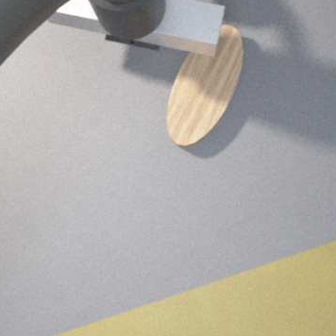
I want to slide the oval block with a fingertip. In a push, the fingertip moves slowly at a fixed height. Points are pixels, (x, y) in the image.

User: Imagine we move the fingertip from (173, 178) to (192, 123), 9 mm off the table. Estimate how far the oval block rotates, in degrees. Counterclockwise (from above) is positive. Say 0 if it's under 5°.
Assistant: 0
